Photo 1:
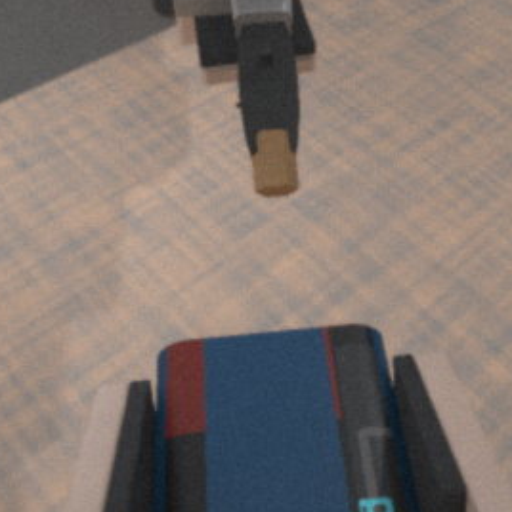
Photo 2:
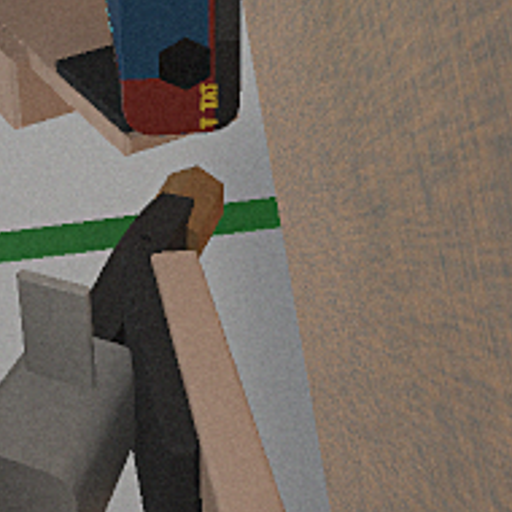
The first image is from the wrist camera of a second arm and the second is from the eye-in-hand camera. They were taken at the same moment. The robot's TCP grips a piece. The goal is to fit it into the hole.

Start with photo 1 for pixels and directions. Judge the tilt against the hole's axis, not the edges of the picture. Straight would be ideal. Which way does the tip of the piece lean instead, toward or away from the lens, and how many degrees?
Away from the lens, 27°

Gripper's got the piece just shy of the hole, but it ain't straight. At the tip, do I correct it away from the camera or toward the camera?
Toward

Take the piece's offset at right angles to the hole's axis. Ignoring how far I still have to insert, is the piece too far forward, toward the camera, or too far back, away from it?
It's too far forward.

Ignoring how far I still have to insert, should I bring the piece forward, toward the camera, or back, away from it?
I should bring it back.

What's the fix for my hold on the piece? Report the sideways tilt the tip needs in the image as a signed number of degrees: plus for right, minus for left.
2°

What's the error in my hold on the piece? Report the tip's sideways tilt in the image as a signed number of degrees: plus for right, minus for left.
-2°
